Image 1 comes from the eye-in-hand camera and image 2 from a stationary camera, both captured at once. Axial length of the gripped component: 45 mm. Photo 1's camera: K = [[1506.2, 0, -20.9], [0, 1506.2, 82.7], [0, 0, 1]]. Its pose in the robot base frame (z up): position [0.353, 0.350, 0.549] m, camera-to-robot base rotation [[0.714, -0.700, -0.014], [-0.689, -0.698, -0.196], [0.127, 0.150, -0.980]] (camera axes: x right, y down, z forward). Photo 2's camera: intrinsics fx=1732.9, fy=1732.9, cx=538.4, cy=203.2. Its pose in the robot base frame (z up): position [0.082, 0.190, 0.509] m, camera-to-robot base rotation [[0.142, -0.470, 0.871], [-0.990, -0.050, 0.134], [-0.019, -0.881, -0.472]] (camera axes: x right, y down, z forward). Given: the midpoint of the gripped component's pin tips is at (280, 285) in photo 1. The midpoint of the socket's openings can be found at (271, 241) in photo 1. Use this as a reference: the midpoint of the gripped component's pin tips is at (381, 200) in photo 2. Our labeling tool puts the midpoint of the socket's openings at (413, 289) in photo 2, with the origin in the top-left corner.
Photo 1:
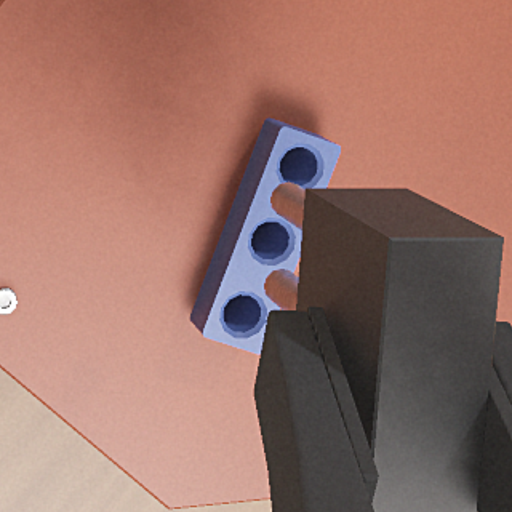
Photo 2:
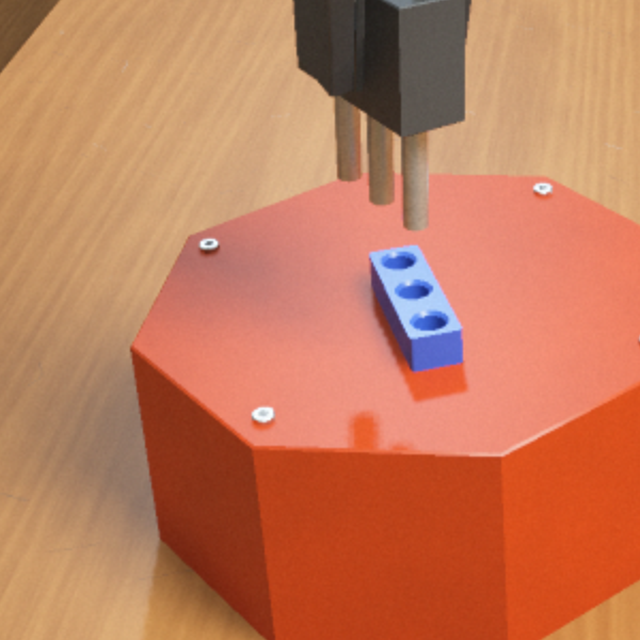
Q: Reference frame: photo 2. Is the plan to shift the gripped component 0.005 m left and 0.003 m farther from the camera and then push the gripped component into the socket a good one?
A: No. That move goes the wrong way. Swing the gripped component's back end 2 deg left, pivoting on its tip. Roll it 17 deg clockwise, as seen from its back end. Move the gripped component 0.005 m right and 0.003 m farther from the camera. Then slide it straight in.

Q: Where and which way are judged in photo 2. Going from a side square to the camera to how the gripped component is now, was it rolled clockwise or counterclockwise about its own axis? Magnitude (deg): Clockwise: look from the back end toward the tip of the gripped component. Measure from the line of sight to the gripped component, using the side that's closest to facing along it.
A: Counterclockwise, 30 deg
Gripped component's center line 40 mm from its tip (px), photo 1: (411, 389)
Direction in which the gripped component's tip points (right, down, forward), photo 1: [-0.17, -0.16, 0.97]
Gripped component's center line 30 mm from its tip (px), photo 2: (377, 50)
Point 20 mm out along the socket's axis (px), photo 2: (408, 198)
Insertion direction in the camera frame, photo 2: [0.02, 0.88, 0.47]
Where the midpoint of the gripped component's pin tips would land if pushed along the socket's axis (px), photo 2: (389, 300)
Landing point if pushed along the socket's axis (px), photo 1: (233, 244)
